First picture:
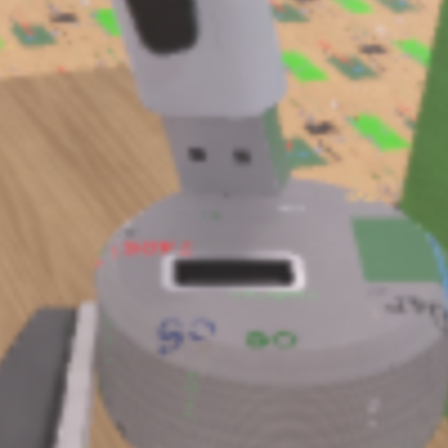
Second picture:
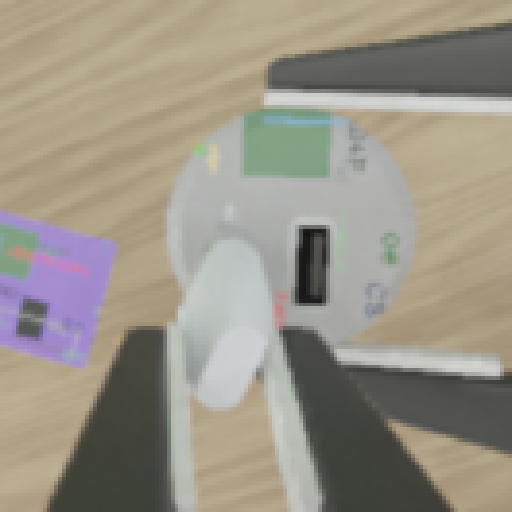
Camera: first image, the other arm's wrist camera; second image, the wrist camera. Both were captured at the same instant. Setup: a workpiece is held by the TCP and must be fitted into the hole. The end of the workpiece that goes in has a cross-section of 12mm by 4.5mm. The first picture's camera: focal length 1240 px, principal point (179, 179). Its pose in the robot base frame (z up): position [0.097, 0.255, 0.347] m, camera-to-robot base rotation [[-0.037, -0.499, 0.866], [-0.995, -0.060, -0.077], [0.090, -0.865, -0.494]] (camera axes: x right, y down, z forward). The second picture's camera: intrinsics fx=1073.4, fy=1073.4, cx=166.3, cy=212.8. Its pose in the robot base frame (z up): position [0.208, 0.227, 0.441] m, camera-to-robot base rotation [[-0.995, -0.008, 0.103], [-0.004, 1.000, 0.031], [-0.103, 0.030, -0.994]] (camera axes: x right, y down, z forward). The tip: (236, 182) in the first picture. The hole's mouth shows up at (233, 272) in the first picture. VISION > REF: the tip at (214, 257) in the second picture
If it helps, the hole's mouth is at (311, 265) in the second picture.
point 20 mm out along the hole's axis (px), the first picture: (237, 96)
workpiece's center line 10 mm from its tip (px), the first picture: (218, 111)
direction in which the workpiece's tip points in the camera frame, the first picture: [0.23, 0.77, 0.59]
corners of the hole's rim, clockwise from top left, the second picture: (296, 223), (330, 225), (326, 307), (292, 305)
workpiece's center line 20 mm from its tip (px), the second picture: (222, 314)
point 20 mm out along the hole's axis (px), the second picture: (313, 290)
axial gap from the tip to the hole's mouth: 2 mm
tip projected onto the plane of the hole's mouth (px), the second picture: (215, 254)
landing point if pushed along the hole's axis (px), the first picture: (236, 200)

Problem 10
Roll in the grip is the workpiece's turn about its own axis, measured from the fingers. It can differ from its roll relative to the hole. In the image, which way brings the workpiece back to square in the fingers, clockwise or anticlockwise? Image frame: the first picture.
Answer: anticlockwise

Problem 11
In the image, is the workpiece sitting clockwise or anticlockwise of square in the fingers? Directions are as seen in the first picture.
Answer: clockwise

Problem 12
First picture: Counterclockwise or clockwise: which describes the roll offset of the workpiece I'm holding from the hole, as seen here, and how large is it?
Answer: Clockwise, 22°.

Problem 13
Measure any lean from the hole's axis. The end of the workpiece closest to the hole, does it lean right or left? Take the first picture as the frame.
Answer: It leans right.

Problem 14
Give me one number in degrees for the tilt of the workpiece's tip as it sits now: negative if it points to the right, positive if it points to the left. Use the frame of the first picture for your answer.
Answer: -13°

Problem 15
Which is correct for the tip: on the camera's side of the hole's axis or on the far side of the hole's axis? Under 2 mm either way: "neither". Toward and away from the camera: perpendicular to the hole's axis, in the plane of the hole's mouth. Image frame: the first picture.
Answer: far side

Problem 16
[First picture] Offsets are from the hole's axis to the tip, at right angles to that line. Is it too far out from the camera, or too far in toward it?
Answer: Too far out from the camera, 15 mm.

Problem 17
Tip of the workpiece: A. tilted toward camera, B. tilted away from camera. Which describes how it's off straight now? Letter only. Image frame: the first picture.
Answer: B

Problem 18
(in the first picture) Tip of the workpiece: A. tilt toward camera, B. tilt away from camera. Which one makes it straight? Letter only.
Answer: A
